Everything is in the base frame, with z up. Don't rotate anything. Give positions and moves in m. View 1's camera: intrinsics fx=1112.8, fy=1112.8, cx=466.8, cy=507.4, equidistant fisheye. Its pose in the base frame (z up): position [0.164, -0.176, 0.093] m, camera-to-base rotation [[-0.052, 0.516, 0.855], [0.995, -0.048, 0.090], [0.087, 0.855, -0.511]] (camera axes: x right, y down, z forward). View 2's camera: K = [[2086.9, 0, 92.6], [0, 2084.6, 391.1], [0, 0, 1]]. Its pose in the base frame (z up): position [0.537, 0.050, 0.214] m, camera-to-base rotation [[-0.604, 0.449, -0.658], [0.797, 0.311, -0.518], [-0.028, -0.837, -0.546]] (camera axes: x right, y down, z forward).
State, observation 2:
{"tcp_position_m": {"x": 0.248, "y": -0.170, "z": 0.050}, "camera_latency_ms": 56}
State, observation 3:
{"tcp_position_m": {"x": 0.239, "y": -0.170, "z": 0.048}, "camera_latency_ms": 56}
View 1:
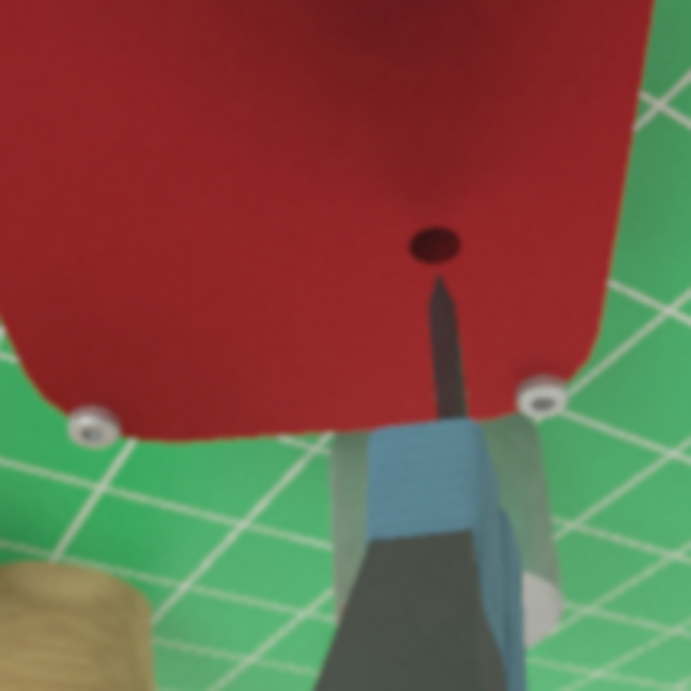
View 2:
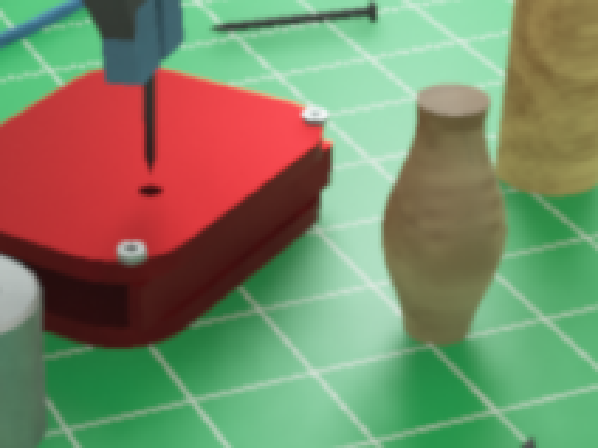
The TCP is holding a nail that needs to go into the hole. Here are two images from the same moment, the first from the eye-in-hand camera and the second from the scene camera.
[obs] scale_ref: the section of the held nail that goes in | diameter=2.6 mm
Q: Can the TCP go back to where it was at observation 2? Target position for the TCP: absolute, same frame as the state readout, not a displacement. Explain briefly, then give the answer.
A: Now at {"x": 0.239, "y": -0.170, "z": 0.048}
Move by {"x": 0.009, "y": 0.000, "z": 0.002}
x: 0.239 + 0.009 = 0.248
y: -0.170 + 0.000 = -0.170
z: 0.048 + 0.002 = 0.050
Answer: {"x": 0.248, "y": -0.170, "z": 0.050}

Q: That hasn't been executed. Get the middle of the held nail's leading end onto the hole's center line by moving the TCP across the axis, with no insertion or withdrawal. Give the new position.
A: {"x": 0.239, "y": -0.170, "z": 0.048}
